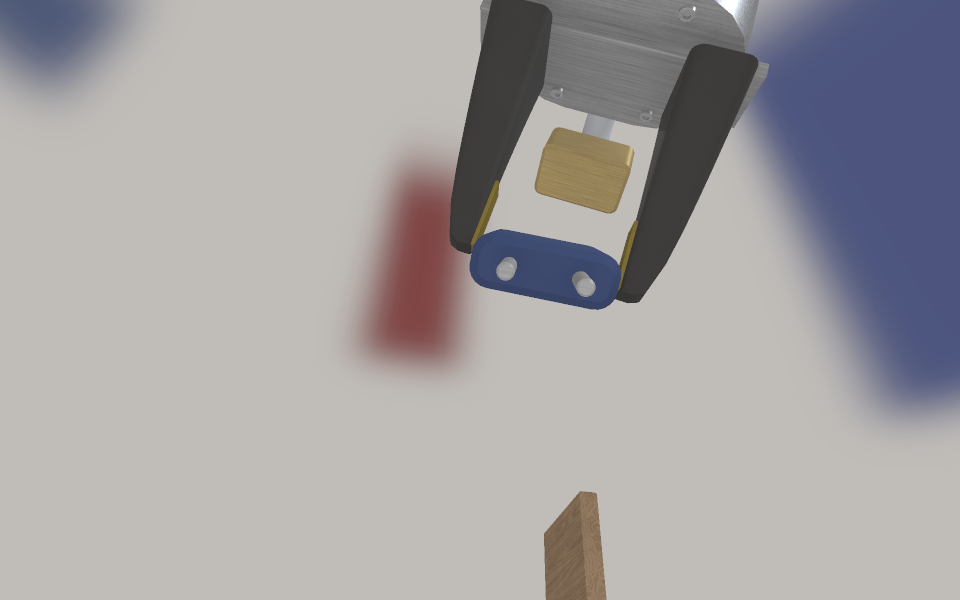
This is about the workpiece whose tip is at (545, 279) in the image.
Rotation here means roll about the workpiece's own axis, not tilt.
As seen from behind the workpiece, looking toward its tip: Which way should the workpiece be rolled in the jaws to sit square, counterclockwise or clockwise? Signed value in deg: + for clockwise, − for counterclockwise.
-5
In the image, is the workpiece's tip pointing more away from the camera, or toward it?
Toward
